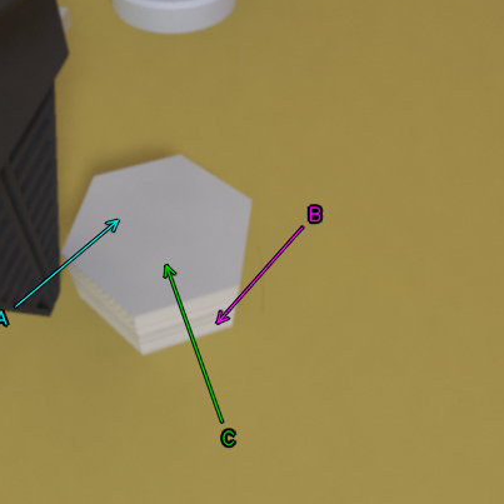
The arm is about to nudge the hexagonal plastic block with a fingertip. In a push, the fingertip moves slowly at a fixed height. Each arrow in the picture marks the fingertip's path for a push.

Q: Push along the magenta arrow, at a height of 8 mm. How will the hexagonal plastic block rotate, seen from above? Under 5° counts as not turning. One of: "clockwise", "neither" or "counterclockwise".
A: clockwise
